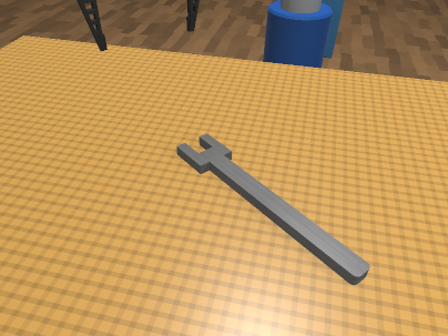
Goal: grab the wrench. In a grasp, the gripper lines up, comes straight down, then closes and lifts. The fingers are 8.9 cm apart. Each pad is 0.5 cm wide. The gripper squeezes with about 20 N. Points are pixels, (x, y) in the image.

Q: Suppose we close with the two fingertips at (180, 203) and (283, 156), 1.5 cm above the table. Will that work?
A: No.
